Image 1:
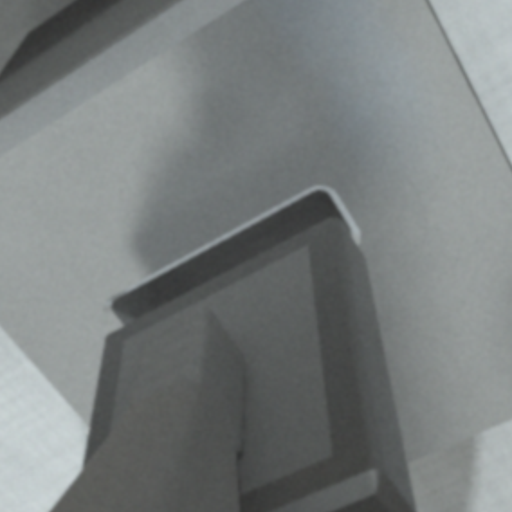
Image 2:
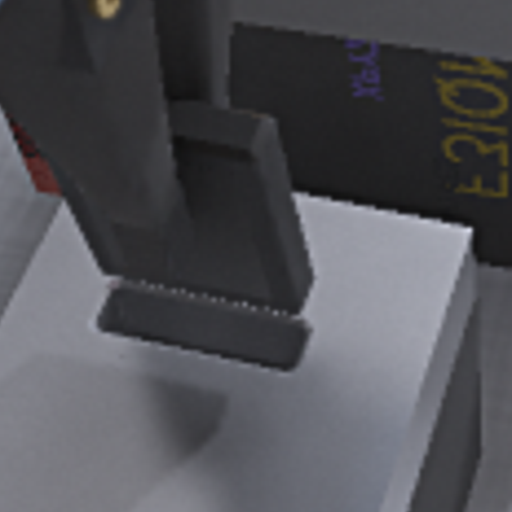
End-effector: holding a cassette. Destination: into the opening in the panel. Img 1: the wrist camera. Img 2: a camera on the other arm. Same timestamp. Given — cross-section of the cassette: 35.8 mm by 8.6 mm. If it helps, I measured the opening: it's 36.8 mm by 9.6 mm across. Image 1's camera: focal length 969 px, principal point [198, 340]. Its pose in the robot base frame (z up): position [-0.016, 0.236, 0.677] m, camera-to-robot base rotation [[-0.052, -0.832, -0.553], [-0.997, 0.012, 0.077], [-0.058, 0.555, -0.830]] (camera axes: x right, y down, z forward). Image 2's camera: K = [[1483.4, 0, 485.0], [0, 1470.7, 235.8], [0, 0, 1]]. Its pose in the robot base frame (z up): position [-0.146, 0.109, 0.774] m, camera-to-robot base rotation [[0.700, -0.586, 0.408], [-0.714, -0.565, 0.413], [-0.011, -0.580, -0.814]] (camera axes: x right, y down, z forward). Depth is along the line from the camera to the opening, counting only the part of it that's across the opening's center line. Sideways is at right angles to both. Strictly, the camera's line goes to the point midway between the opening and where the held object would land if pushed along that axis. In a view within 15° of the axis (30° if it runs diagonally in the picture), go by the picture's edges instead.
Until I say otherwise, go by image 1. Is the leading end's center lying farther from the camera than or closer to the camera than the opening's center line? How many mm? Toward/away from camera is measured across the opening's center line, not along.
3.8 mm closer
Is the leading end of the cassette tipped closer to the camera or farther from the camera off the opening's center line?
closer
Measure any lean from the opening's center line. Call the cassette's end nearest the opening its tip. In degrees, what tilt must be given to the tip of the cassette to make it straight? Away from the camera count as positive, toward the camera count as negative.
+3.1°
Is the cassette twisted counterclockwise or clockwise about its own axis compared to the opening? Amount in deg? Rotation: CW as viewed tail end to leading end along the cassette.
0.0 degrees
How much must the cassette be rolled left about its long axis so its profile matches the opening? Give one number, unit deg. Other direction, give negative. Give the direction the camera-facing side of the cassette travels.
0.0
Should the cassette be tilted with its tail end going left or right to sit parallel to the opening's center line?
left
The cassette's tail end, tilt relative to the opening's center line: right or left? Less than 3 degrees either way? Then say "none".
none
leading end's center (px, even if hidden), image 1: [230, 296]
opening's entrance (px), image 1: [227, 275]
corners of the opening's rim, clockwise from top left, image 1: [105, 307], [324, 188], [358, 242], [142, 353]
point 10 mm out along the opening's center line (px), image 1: [225, 312]
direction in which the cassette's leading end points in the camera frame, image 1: [0.03, -0.60, 0.80]
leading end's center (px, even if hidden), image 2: [208, 277]
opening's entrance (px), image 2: [199, 325]
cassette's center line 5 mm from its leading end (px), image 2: [202, 262]
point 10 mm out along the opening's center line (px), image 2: [189, 294]
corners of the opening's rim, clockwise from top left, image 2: [111, 282], [309, 324], [291, 370], [90, 326]
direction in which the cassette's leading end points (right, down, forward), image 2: [0.03, 0.53, 0.85]
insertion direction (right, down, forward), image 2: [0.01, 0.58, 0.81]
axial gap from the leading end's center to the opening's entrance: 11.9 mm
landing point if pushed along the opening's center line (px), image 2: [219, 315]
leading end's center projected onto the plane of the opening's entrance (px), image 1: [233, 252]
